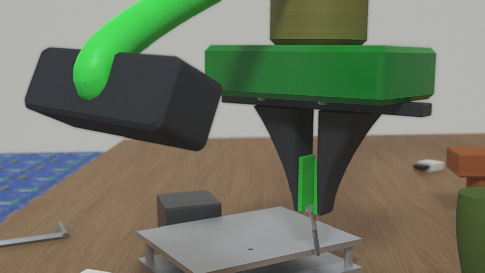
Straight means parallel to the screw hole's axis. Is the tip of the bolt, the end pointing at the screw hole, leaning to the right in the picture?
Yes
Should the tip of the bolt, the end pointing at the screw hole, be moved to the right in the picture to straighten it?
No
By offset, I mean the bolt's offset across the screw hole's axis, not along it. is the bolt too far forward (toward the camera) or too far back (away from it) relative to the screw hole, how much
too far forward, 13.1 mm
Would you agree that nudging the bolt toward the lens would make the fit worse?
Yes
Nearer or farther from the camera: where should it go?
farther
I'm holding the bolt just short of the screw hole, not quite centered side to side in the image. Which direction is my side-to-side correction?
Leftward.
